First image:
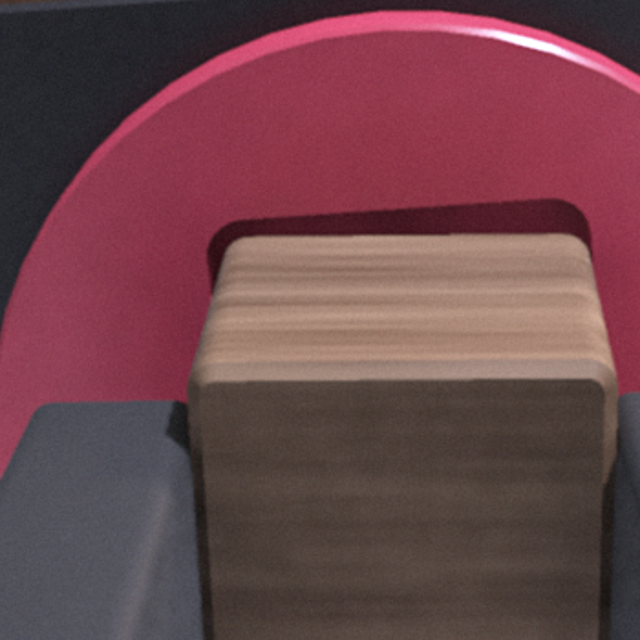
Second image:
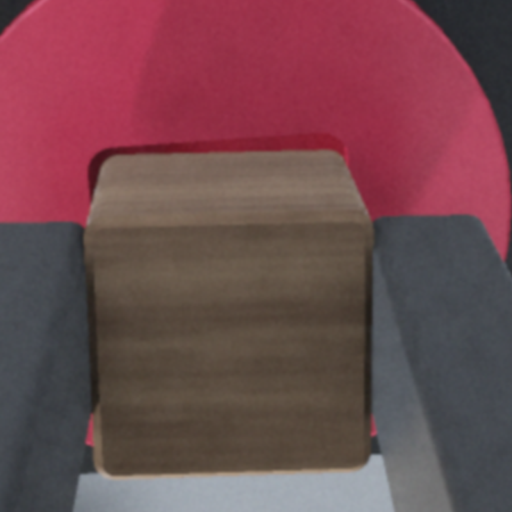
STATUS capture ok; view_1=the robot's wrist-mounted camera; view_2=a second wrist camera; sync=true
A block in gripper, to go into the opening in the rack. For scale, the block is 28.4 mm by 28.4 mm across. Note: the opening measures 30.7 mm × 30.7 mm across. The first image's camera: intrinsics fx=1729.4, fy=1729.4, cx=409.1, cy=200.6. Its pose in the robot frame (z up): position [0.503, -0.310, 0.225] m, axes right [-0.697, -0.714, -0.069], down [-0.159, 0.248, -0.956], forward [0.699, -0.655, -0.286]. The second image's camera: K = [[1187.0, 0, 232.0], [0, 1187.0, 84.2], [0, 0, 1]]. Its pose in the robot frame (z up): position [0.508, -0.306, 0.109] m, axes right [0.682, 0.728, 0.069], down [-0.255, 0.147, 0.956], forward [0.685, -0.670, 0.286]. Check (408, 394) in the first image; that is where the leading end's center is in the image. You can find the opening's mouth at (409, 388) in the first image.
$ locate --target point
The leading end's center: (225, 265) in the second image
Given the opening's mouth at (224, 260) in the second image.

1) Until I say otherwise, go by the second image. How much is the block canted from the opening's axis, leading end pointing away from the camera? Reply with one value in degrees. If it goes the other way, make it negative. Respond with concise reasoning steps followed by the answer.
If it were straight, the block would be seen about 25° from end-on
It's seen about 21° from end-on
Its back end leans 25 - 21 = 4° toward the camera, so its leading end points away from the camera
Final answer: 4
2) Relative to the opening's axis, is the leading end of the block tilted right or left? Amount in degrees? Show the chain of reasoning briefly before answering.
Leading end at (225, 265)
20 mm back along its center line: (230, 336)
If it were straight, that would be at (226, 349)
The difference has a component of 4.4 px right
At about 9.73 px/mm, that's 4.4 / 9.73 = 0.5 mm
Its back end leans asin(0.5 / 20) = 1° that way, so its leading end points left
Final answer: Left, 1 degree
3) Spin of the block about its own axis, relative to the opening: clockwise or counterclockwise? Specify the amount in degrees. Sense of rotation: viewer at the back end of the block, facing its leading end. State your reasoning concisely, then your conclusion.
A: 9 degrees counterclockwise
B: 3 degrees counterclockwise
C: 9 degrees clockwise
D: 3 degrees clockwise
Across its leading end, its midline runs from (113, 268) to (336, 262)
Matched to the opening, that would run from (113, 274) to (336, 256)
So it's rolled about 3° clockwise
Final answer: D
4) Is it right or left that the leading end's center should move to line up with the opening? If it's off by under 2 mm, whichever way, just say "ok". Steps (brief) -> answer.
Leading end at (225, 265), opening at (224, 260)
Gap along the axis ≈ 1.4 mm
Pushed straight in, it lands at (225, 260)
Its miss has a component of 0.3 px right
Scale that way ≈ 8.32 px/mm
Offset = 0.3 / 8.32 = 0.0 mm
Final answer: ok
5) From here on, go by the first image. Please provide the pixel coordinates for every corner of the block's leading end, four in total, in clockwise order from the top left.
(236, 244), (576, 240), (570, 536), (252, 538)
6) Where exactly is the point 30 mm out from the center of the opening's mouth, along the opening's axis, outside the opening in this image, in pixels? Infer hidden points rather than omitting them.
(413, 568)
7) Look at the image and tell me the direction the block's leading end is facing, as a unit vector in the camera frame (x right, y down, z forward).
[0.01, -0.36, 0.93]
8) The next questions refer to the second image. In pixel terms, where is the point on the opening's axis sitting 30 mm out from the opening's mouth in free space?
(226, 394)
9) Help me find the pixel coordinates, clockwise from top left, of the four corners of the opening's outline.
(84, 149), (347, 130), (357, 365), (110, 381)
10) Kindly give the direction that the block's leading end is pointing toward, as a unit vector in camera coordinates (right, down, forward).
[-0.03, -0.21, 0.98]
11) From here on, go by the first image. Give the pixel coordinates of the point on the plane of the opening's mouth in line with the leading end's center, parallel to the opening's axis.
(408, 388)
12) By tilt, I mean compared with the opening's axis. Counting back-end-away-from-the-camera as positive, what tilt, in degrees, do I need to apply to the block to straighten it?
-4 degrees
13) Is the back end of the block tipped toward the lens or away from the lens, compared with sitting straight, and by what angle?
Away from the lens, 4°
